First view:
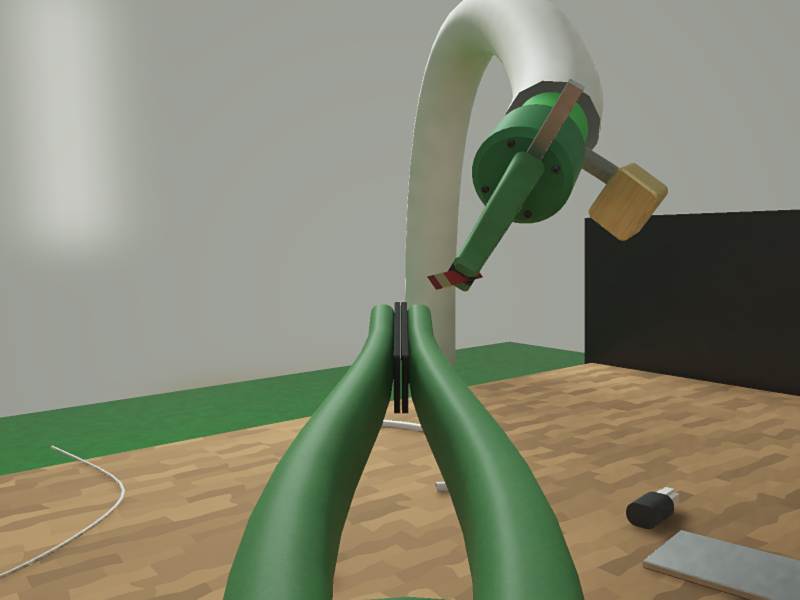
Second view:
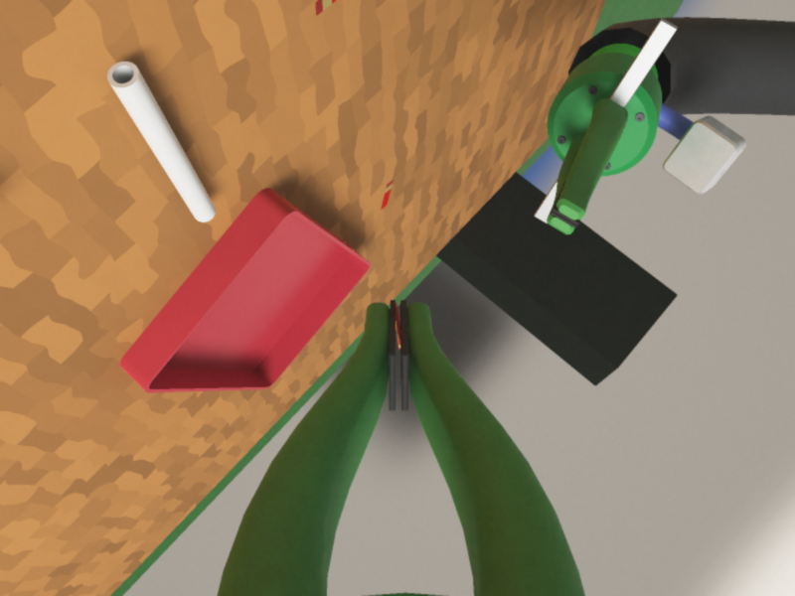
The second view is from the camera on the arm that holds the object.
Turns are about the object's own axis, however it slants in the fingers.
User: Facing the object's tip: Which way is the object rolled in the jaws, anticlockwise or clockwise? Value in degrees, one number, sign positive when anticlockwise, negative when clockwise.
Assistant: -8
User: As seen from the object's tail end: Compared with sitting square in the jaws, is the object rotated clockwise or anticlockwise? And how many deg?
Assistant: 8 deg anticlockwise
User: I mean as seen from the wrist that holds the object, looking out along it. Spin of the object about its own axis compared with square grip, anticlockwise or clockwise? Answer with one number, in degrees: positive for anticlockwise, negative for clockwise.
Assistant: 8
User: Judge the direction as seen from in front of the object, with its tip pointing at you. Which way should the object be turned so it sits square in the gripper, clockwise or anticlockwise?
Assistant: anticlockwise
